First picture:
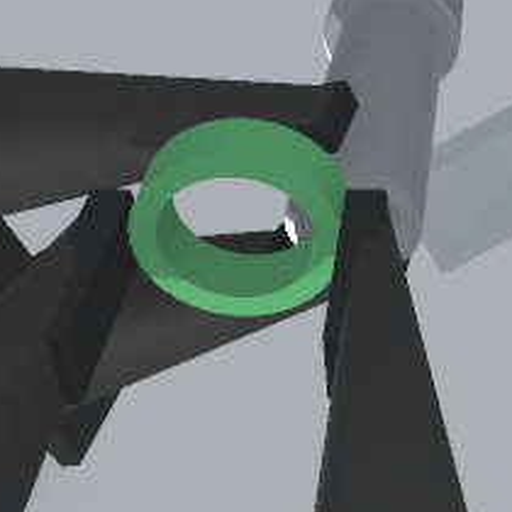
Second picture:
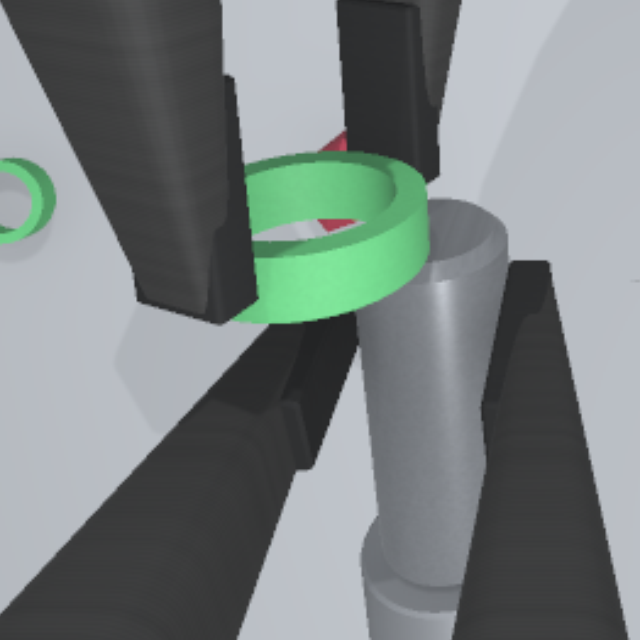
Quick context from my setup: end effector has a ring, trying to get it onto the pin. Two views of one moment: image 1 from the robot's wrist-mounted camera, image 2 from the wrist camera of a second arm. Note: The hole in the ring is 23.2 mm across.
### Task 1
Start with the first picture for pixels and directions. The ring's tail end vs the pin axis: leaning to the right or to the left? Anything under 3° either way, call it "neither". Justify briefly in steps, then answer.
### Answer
Leading end at (248, 198)
10 mm back along its center line: (235, 245)
If it were straight, that would be at (232, 245)
The difference has a component of 3.1 px to the right
At about 7.03 px/mm, that's 3.1 / 7.03 = 0.4 mm
Its tail end leans asin(0.4 / 10) = 2° that way, so its leading end points to the left
=> neither

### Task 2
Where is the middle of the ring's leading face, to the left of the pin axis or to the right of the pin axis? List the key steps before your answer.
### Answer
Leading end at (248, 198), pin at (352, 232)
Gap along the axis ≈ 1.9 mm
Pushed straight on, it lands at (251, 190)
Its miss has a component of 108.1 px to the left
Scale that way ≈ 6.4 px/mm
Offset = 108.1 / 6.4 = 16.9 mm
=> Left

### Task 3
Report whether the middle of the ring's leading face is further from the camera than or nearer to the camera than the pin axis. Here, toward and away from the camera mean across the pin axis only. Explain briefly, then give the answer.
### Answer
The first picture: leading end at (248, 198), pin at (352, 232)
The second picture: leading end at (309, 258), pin at (428, 228)
Let g be the gap along the axis, d the offset away from the first picture's camera, and s the offset to the right in the first picture
s ≈ -16.9 mm
In the first picture it looks -2.3 mm out along the axis: 0.69 g + 0.72 d + 0.06 s = -2.3
In the second picture it looks -2.1 mm out along the axis: 0.87 g - 0.38 d + 0.31 s = -2.1
Solving: g = 2.0 mm, d = -3.7 mm
=> Nearer

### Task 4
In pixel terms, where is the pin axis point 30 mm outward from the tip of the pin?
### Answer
(319, 394)

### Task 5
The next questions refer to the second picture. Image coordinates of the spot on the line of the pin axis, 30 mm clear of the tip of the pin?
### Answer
(413, 32)

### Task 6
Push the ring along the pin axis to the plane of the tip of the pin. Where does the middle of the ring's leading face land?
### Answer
(311, 271)
